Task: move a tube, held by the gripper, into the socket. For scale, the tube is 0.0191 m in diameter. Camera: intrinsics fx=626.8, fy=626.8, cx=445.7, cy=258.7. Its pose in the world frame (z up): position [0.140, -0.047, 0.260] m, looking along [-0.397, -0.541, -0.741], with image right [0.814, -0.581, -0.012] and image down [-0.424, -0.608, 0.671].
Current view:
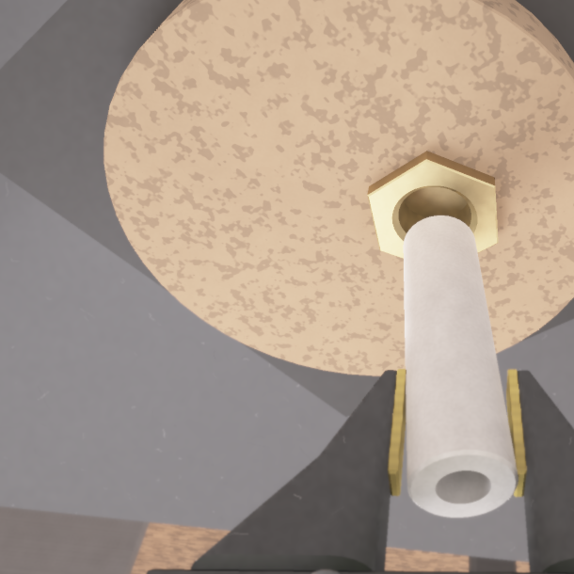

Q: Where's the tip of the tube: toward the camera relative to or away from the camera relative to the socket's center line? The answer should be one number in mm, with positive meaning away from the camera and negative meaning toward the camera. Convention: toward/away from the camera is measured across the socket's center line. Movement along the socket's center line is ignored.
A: 3.3

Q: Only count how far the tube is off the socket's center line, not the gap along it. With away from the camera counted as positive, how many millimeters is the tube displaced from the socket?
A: 3.3 mm

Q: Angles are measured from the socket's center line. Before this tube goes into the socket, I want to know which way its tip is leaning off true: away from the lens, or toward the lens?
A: Away from the lens

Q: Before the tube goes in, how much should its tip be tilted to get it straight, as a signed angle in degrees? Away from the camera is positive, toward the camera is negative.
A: -6°

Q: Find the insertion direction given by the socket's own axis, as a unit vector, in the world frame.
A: [0.00, 0.00, -1.00]

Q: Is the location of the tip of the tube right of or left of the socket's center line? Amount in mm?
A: Right, 1.5 mm

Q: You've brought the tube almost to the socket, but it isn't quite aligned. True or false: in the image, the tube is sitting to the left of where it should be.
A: False

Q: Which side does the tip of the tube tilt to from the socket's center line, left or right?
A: Left

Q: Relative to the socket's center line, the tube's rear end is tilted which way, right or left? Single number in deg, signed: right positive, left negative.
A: 4

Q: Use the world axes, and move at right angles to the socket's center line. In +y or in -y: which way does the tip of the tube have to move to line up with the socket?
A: +y

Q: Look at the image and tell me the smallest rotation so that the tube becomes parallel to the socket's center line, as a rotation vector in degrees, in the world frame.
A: [2, -7, 0]

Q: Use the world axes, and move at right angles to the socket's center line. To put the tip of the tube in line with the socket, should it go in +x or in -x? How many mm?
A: +x, 0.8 mm

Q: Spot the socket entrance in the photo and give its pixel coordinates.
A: (434, 220)

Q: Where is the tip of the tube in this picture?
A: (439, 246)

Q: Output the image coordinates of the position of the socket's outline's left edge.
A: (397, 219)

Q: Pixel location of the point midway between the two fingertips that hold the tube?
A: (457, 381)

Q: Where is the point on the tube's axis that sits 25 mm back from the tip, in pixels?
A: (445, 307)

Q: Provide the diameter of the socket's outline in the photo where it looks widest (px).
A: 74 px

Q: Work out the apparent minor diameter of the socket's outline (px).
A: 57 px

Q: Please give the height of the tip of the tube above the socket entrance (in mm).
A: 6.6 mm

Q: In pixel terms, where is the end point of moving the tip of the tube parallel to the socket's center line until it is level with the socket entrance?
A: (440, 230)
